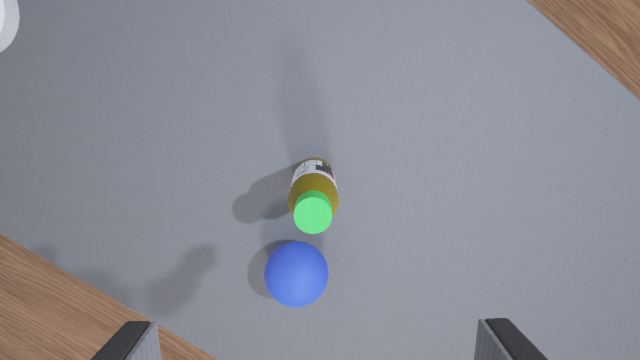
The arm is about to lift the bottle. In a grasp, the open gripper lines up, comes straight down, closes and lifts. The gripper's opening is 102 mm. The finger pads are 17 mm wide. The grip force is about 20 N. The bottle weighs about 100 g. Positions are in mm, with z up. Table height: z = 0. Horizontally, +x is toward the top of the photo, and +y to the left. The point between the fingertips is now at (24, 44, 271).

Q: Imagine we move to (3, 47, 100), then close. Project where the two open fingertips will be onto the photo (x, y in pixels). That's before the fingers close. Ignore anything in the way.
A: (249, 220) and (377, 219)

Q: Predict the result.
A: It's held firmly, and lifts cleanly.

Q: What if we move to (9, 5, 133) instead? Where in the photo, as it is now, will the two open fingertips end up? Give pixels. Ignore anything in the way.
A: (300, 229) and (445, 228)

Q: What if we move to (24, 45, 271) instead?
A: (155, 343) and (471, 340)
